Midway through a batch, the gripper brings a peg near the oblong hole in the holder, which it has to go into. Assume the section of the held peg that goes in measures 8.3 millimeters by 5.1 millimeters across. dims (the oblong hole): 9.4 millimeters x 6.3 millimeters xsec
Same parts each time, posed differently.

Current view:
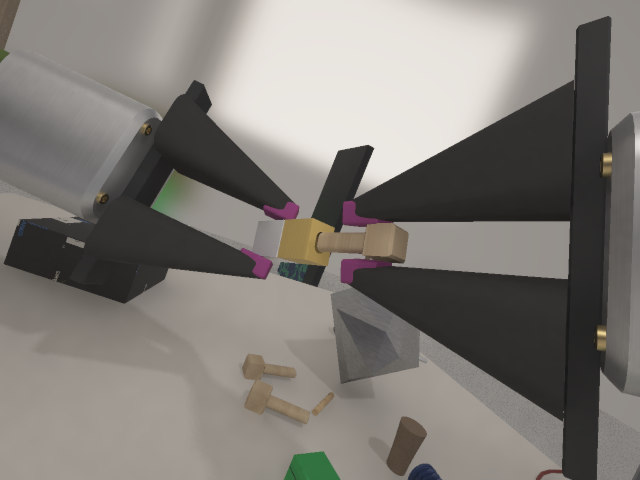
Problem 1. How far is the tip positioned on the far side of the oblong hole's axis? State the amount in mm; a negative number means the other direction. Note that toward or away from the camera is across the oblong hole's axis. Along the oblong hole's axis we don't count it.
0.3
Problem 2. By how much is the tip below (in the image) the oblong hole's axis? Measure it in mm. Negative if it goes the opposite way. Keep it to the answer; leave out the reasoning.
-0.2
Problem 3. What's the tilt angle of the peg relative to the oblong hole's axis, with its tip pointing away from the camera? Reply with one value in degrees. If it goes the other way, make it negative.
0
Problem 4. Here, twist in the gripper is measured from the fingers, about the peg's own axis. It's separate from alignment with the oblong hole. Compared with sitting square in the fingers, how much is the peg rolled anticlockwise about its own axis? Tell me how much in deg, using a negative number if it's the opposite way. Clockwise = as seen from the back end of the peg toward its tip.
-13
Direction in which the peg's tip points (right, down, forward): [-0.72, -0.01, 0.69]
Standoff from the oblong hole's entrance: 0.2 mm

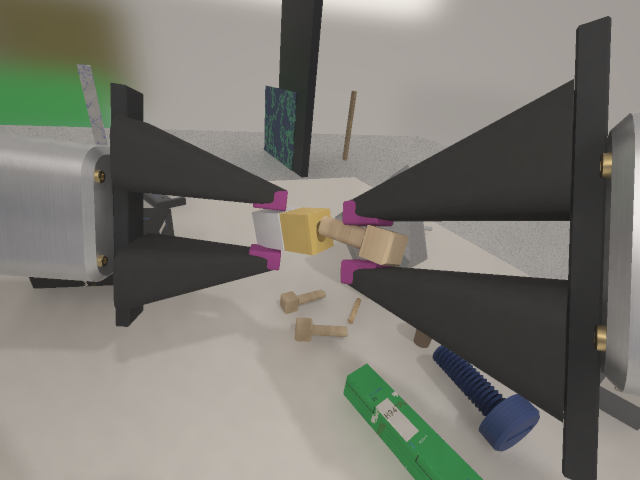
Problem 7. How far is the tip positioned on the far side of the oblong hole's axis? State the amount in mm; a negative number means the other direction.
-1.4
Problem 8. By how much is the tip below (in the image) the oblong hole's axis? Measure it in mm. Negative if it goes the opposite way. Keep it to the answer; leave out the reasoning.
-2.7
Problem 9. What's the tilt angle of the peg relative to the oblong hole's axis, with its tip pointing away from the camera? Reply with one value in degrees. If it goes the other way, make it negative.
4
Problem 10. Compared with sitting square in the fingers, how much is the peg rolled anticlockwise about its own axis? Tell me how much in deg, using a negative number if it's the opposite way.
-5
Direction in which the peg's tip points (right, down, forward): [-0.67, -0.27, 0.69]
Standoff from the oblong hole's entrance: 1.9 mm
